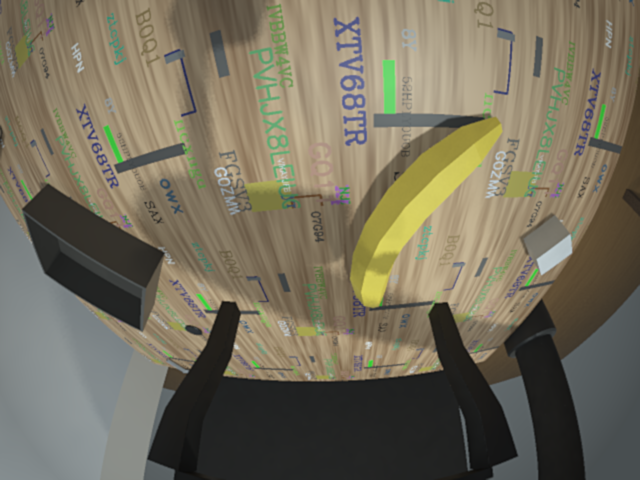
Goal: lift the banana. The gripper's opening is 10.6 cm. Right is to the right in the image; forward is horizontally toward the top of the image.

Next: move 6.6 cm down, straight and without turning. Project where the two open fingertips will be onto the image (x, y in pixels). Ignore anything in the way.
(260, 229) and (407, 231)

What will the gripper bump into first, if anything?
The table

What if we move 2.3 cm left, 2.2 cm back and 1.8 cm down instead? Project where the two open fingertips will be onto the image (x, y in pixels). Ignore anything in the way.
(220, 300) and (380, 304)
